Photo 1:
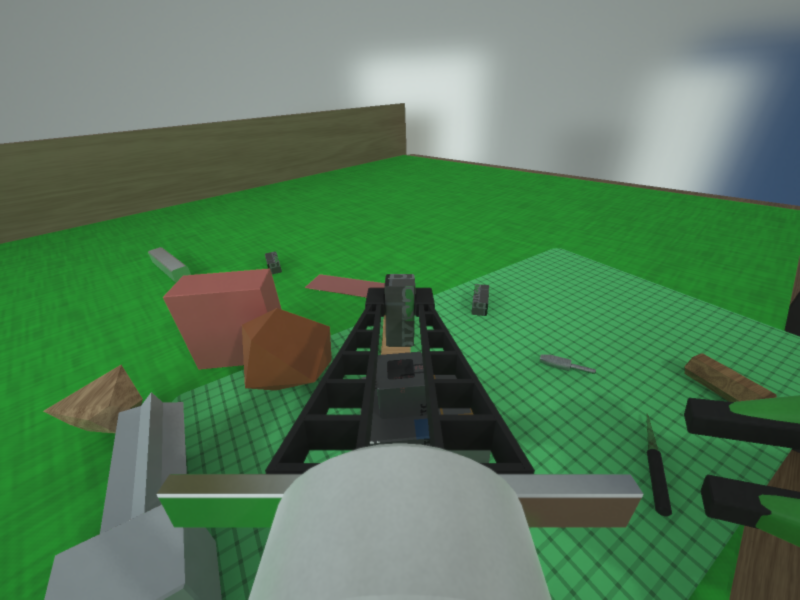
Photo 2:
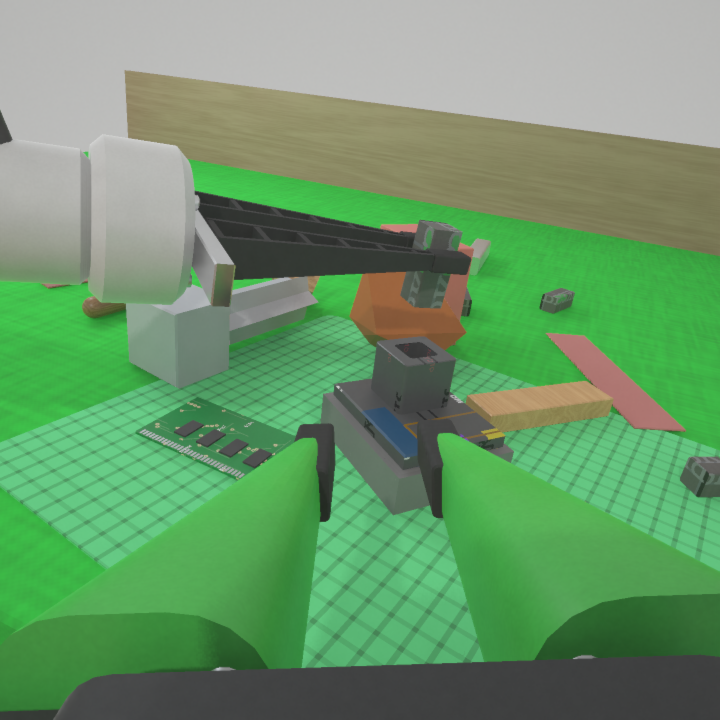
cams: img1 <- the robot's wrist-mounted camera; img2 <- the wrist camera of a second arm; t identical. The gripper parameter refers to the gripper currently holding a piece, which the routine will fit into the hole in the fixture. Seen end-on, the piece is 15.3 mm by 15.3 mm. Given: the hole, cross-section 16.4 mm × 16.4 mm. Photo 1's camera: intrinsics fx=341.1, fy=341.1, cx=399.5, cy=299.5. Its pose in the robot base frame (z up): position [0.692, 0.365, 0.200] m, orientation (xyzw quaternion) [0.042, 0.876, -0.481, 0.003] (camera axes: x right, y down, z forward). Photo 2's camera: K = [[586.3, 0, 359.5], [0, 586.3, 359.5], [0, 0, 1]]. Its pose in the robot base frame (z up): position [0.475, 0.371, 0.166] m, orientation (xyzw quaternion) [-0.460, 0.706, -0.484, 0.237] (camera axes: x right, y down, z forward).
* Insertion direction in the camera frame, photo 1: [0.04, 0.84, 0.54]
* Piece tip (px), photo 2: (420, 301)
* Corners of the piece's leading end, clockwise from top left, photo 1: (386, 331), (413, 331), (414, 346), (385, 346)
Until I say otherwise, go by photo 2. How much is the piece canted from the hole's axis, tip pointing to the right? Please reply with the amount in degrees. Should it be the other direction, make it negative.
-6
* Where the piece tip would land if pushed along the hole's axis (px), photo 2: (412, 351)
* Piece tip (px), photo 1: (399, 338)
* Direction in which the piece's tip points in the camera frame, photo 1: [0.00, 0.89, 0.46]
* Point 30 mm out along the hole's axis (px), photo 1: (398, 329)
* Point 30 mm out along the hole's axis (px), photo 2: (425, 291)
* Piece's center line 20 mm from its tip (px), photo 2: (431, 260)
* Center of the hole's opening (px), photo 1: (400, 368)
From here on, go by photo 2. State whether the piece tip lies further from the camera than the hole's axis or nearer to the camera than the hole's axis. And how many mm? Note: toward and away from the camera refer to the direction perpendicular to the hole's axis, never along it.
2.0 mm nearer
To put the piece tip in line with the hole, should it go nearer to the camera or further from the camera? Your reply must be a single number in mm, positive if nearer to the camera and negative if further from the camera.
-2.0
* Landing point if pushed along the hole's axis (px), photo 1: (401, 371)
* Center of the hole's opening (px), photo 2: (416, 349)
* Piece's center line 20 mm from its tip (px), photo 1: (399, 307)
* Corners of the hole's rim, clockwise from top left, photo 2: (393, 344), (420, 341), (439, 355), (411, 358)
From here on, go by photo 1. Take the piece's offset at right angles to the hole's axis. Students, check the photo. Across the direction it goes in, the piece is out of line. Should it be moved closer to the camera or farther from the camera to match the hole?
Farther
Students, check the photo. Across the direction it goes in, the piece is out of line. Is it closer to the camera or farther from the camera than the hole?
Closer
